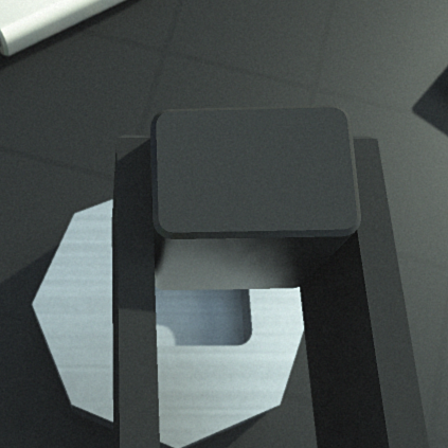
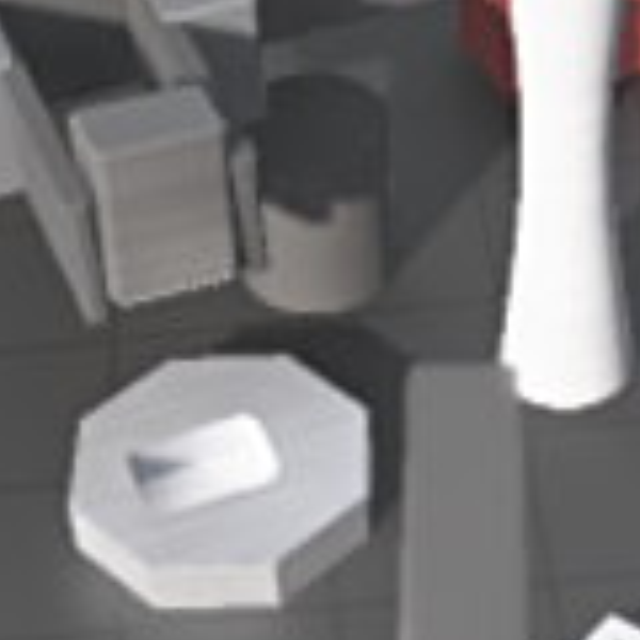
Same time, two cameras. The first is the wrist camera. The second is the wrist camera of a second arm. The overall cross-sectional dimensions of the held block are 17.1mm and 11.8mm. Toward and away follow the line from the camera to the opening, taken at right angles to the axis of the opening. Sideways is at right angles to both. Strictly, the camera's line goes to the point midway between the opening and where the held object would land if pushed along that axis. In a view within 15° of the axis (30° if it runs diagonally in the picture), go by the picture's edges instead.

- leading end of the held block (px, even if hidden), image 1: (225, 238)
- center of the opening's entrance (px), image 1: (189, 302)
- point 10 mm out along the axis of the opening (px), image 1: (198, 281)
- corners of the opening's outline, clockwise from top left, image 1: (127, 261), (246, 261), (253, 345), (129, 345)
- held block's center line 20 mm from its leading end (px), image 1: (252, 172)
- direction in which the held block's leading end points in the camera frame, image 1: [0.05, 0.27, 0.96]
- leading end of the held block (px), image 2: (165, 268)
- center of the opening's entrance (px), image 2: (202, 464)
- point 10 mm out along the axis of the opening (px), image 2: (192, 410)
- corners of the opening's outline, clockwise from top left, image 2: (121, 453), (250, 412), (283, 476), (151, 518)
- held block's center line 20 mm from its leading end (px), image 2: (148, 125)
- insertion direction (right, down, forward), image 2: [0.06, 0.63, 0.77]
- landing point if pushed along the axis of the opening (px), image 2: (196, 453)
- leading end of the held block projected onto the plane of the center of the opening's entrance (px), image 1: (189, 317)
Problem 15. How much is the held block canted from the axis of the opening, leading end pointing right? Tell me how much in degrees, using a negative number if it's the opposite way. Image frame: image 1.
1
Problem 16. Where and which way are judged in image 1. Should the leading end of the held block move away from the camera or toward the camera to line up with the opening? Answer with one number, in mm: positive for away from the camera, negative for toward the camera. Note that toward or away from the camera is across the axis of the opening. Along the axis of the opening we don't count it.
2.2
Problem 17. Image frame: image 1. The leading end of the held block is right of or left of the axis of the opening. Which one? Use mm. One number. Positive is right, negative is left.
1.0
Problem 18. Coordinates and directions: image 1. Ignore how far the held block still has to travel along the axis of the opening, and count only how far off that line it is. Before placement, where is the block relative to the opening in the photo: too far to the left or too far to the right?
It's too far to the right.
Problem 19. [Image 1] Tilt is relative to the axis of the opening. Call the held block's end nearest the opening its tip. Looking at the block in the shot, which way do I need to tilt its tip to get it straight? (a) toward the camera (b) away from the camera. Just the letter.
a
